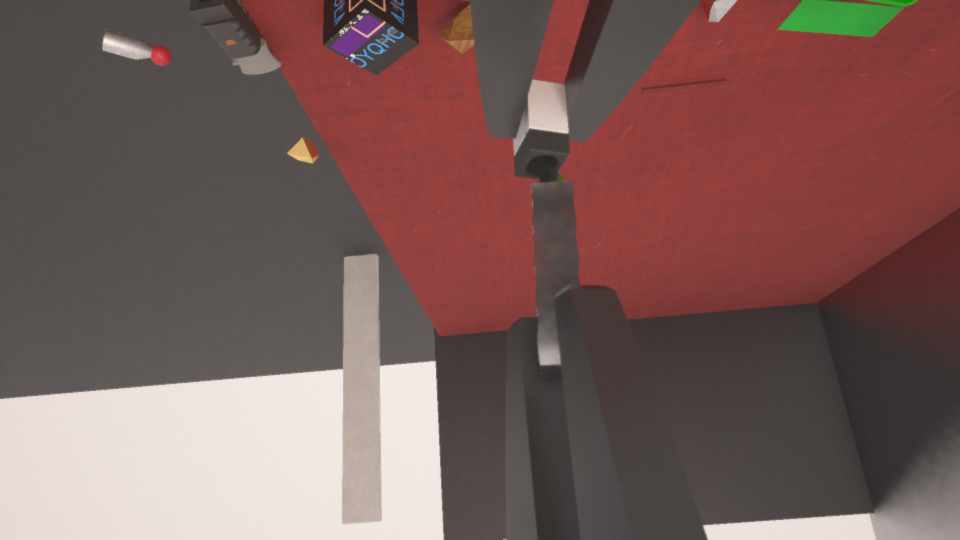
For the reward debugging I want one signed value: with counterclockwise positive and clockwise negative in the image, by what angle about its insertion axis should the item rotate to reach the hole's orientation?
-20°
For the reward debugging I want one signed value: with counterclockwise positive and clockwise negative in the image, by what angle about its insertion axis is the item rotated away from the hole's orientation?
20°
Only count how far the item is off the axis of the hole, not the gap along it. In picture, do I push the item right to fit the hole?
No
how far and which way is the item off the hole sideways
2.5 mm right
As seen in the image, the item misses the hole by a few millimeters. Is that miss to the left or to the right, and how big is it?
To the right, 2.5 mm
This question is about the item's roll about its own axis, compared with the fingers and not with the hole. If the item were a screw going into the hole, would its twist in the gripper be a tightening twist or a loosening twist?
It would be a loosening twist of 28 degrees.
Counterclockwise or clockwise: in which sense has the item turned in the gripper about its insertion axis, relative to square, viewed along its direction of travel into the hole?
Counterclockwise
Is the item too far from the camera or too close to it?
Too far from the camera, by 3.8 mm.
